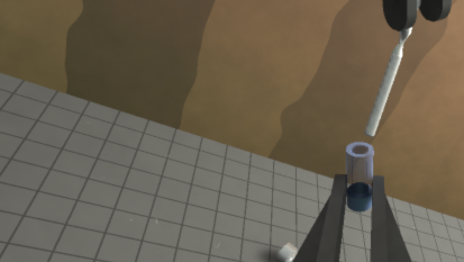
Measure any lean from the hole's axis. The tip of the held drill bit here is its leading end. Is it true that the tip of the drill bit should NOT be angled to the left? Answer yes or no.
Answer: yes

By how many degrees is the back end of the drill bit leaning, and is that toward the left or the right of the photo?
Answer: 18.6°, toward the right.

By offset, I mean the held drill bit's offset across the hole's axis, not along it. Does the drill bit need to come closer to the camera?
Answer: Yes.

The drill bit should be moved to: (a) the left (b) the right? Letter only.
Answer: a

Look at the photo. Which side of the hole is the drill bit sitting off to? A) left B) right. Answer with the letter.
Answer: B

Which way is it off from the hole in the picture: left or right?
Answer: Right

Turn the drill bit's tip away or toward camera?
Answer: away

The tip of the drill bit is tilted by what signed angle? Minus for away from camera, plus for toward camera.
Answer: +25.7°
